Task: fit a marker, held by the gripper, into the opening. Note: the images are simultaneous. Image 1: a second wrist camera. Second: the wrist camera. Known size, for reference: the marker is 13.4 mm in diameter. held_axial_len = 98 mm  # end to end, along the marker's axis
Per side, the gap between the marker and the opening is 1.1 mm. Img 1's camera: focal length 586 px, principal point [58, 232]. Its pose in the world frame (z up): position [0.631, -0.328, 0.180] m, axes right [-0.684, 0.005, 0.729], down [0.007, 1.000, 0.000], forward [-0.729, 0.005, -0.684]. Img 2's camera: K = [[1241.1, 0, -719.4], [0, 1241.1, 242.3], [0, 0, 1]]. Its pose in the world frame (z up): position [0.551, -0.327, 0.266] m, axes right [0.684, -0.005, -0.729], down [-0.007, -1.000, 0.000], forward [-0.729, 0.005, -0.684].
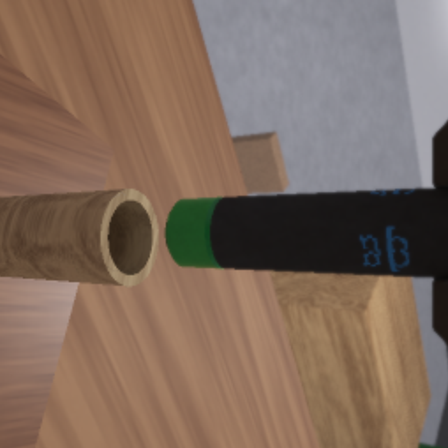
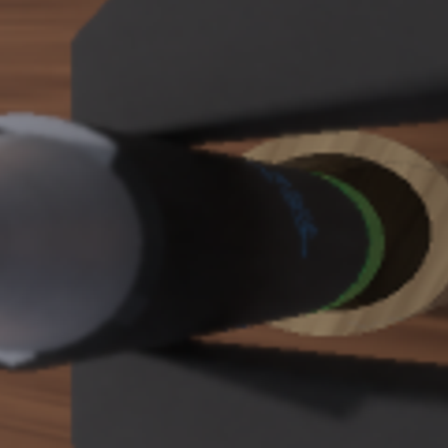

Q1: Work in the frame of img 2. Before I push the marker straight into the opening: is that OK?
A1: Not yet. Shift the marker 1.0 mm right and 1.0 mm up in the image. Then guide it straight in.
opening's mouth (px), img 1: [131, 237]
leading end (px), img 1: [180, 232]
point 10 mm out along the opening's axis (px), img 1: [172, 237]
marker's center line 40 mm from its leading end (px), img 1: [414, 232]
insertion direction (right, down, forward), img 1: [-0.73, 0.00, 0.68]
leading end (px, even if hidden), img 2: [289, 242]
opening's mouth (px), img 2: [322, 232]
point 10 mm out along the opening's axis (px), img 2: [306, 232]
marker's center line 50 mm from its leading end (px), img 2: [141, 242]
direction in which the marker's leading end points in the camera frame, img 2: [0.74, 0.00, 0.67]
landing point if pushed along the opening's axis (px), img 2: [309, 242]
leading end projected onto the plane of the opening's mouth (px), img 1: [134, 232]
